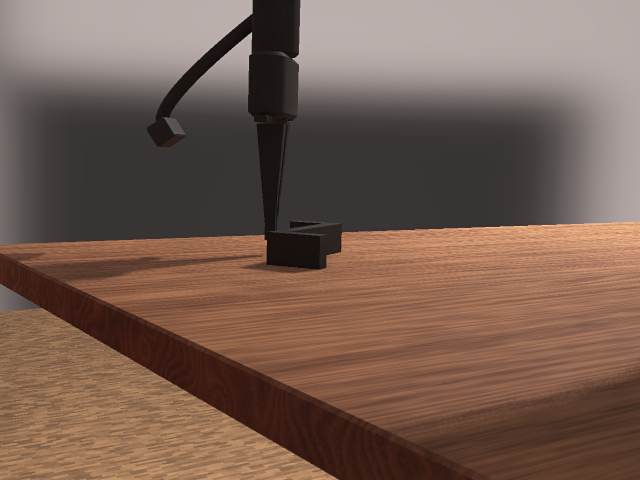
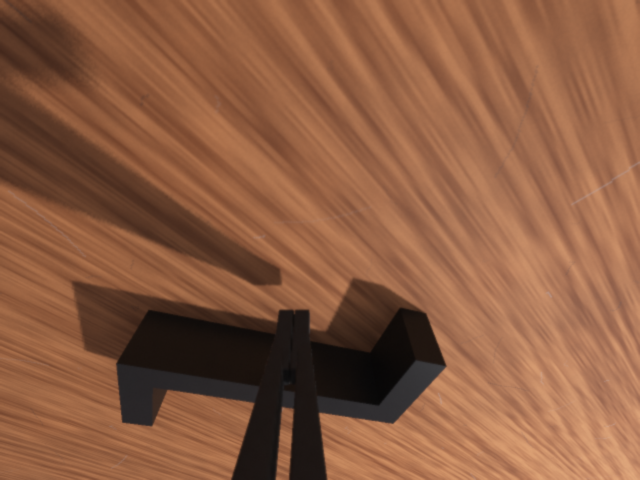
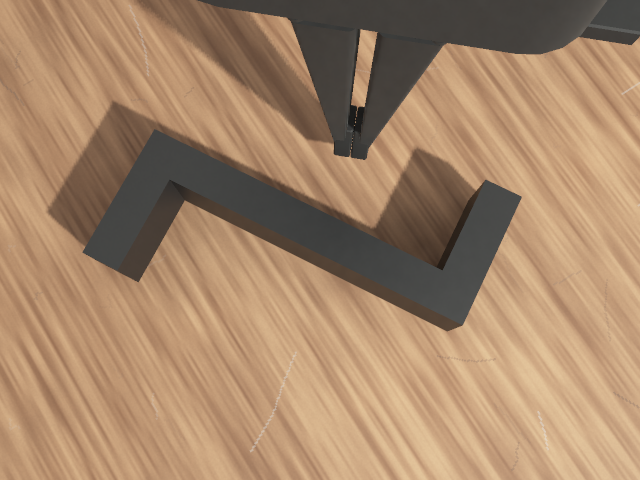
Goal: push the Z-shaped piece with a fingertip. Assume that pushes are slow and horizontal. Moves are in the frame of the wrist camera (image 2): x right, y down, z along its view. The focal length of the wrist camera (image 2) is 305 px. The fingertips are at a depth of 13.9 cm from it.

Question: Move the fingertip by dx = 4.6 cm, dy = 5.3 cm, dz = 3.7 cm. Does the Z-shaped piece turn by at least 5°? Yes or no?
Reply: Yes
